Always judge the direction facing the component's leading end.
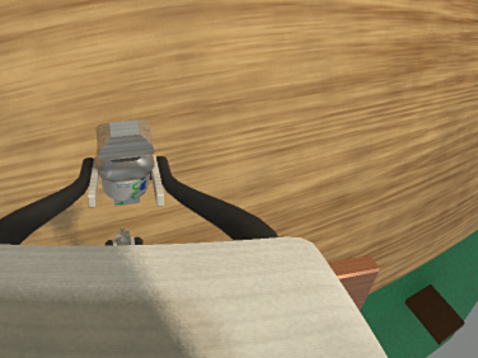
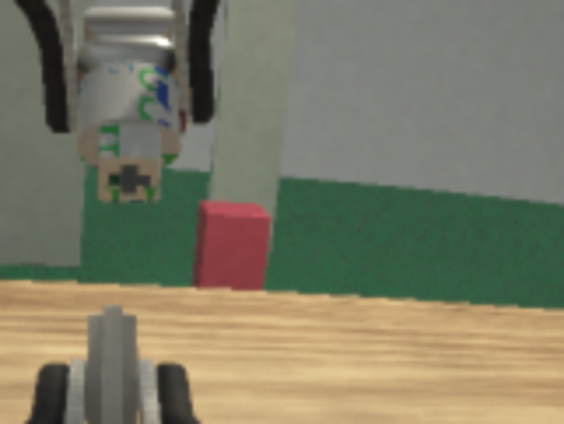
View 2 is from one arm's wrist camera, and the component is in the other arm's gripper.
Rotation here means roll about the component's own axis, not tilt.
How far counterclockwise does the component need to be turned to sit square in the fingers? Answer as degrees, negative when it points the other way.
+6
